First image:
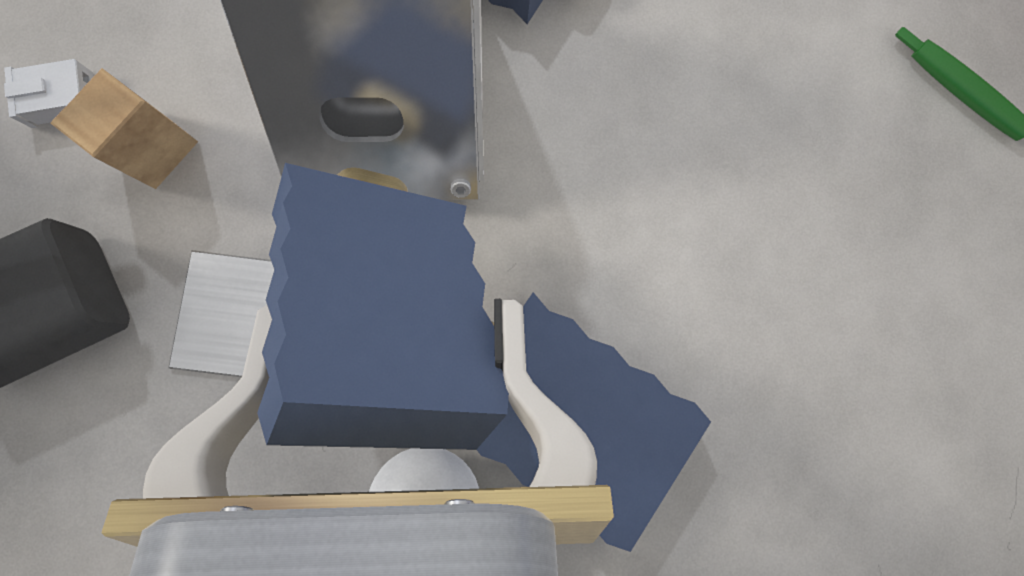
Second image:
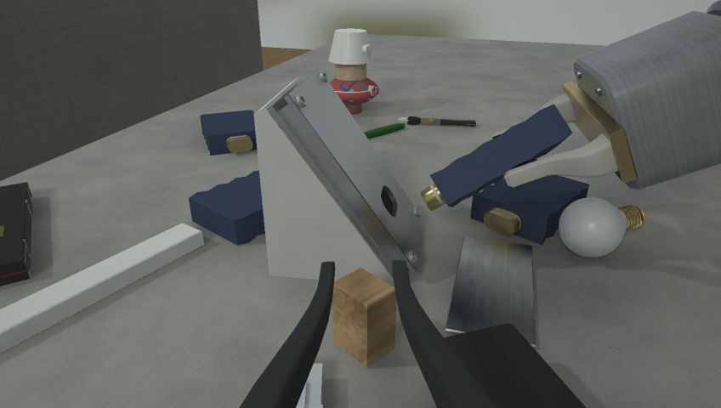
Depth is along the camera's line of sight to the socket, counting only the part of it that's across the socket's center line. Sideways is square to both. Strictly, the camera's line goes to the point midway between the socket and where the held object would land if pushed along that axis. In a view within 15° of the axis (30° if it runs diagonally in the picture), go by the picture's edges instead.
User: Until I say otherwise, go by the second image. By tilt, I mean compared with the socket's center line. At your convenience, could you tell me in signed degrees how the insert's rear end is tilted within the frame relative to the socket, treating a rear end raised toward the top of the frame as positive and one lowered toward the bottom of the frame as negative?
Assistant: +2°
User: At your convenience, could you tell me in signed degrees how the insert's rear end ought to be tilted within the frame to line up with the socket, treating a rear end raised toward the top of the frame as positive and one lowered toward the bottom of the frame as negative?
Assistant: -2°
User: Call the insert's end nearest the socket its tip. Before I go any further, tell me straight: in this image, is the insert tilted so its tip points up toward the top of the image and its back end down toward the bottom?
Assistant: No
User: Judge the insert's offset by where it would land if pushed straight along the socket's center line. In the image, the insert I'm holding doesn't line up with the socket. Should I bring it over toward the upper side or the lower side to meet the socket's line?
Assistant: upper
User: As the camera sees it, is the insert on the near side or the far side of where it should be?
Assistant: the far side
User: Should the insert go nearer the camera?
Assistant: Yes
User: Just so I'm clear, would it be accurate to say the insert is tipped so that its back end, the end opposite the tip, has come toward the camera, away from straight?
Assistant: No
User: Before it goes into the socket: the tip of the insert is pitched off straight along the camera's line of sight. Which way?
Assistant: Toward the lens
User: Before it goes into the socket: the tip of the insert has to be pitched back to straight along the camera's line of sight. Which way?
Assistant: Away from the lens
